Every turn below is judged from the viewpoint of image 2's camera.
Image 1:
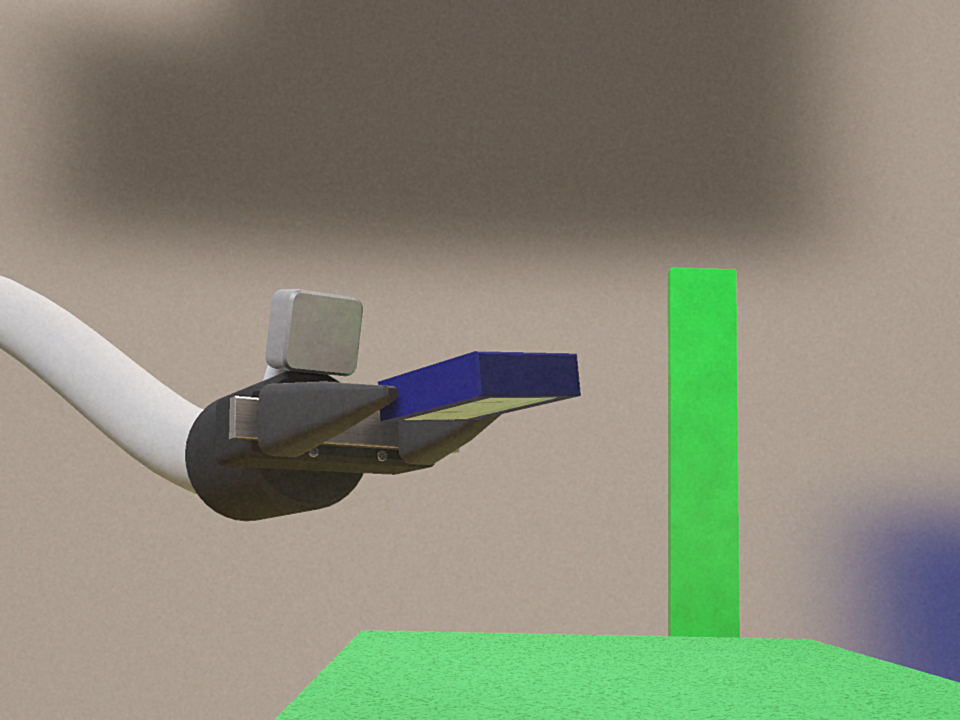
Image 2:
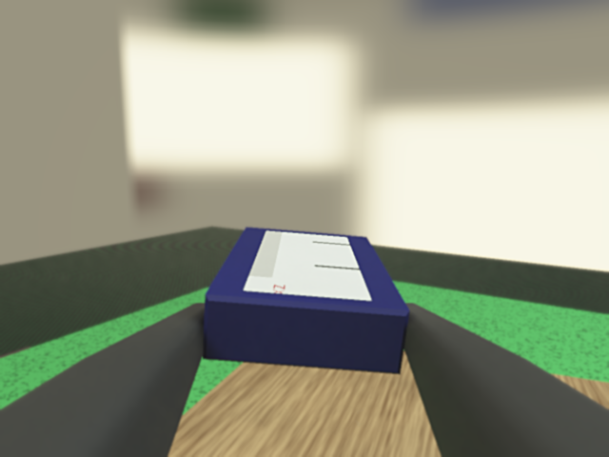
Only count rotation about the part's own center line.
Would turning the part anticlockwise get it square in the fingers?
yes
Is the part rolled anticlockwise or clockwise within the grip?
clockwise
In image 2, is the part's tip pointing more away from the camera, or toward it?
away
